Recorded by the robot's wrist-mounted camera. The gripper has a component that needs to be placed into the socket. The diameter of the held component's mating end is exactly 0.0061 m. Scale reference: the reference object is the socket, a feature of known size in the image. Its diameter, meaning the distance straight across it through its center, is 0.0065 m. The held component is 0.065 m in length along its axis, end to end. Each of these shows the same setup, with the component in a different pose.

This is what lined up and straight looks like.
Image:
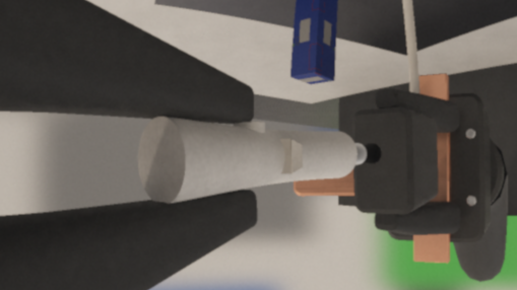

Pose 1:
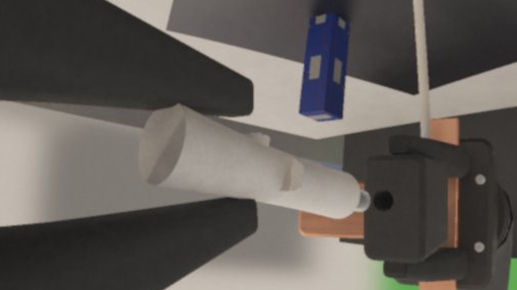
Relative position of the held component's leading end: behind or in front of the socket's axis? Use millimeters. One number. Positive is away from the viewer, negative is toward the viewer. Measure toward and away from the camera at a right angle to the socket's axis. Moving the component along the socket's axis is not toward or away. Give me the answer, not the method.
2.7
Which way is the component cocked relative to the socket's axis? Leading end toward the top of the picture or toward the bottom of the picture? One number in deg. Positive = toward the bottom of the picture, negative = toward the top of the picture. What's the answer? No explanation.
8
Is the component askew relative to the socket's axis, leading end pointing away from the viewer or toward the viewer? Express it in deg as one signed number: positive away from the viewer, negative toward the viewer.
-1
